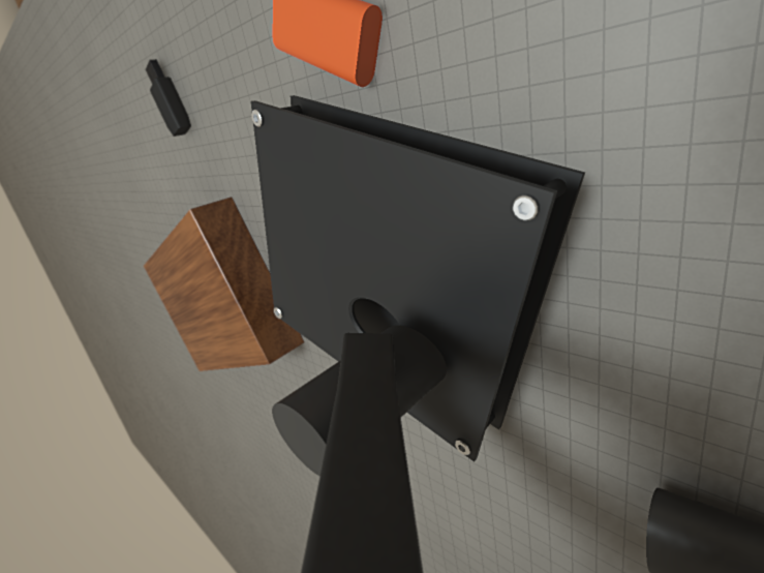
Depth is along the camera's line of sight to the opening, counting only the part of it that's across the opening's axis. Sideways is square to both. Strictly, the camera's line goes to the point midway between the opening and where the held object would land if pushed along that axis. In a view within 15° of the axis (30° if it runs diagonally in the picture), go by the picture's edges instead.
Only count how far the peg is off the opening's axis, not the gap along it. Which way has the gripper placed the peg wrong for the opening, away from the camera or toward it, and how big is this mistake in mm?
Toward the camera, 13.6 mm.
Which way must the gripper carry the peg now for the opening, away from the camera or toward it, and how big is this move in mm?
Away from the camera, 13.6 mm.
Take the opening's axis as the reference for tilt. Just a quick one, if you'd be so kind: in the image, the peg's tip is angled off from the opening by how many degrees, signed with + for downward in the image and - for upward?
+2°
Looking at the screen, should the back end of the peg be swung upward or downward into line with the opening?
downward
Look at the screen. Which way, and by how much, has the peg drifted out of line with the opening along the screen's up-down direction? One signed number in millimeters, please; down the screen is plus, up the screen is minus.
+17.8 mm
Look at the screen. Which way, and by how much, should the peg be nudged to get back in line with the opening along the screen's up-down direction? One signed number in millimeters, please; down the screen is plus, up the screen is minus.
-17.8 mm
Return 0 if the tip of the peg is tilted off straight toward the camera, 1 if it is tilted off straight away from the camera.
1
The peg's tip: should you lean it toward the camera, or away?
toward
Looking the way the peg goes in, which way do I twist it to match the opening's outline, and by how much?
Clockwise, 3°
